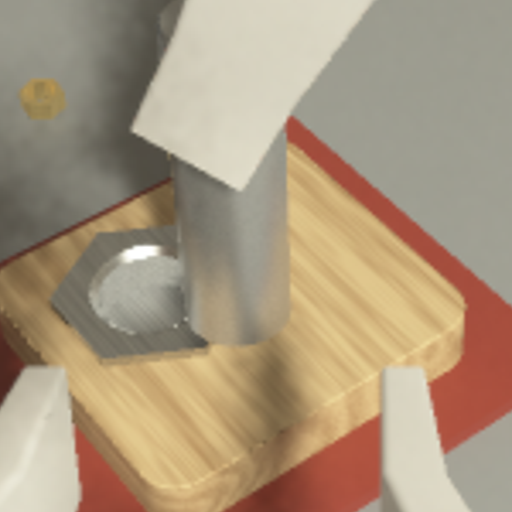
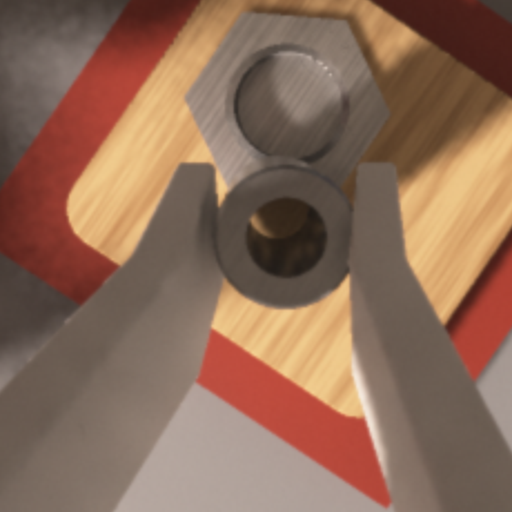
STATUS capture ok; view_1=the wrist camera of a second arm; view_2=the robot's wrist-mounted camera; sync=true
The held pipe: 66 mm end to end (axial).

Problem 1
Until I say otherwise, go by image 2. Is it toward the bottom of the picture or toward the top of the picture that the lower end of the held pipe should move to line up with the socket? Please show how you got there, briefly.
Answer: Tip at [278, 208], socket at [287, 105]
Gap along the axis ≈ 2.1 mm
Pushed straight in, it lands at [278, 208]
Its miss has a component of 102.2 px toward the bottom of the picture
Scale that way ≈ 5.1 px/mm
Offset = 102.2 / 5.1 = 20.0 mm
=> Up
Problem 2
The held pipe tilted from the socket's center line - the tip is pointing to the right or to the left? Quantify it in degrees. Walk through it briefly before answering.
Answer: Tip at [278, 208]
50 mm back along its center line: [284, 229]
If it were straight, that would be at [258, 229]
The difference has a component of 25.7 px to the right
At about 6.47 px/mm, that's 25.7 / 6.47 = 4.0 mm
Its tail end leans asin(4.0 / 50) = 5° that way, so its tip points to the left
=> Left, 5°
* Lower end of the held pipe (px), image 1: [238, 309]
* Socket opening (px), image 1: [149, 288]
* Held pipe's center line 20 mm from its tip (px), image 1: [233, 232]
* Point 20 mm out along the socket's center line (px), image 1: [136, 217]
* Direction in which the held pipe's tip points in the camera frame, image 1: [-0.02, 0.69, 0.72]
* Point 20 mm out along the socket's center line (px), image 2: [281, 104]
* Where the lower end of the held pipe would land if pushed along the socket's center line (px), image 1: [239, 316]
